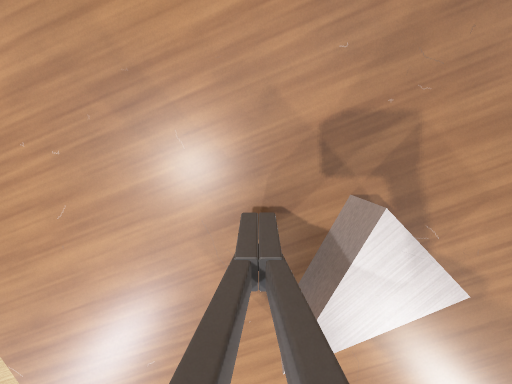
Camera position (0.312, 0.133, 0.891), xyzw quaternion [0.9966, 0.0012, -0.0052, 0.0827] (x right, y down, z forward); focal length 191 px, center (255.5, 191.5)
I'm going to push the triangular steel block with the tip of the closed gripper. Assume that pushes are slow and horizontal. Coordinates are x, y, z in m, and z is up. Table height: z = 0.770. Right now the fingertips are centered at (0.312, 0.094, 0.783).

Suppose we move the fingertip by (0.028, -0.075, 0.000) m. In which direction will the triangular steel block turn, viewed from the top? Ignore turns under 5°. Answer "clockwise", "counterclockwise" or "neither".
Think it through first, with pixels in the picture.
The push goes from (258, 226) to (301, 336).
In the picture, it goes mostly down.
The center of mass is at (358, 276). Projected to the push's height, it's at (354, 272).
The push's line passes left of the center of mass.
Pushing down, left of the center of mass, turns it counterclockwise.
Answer: counterclockwise
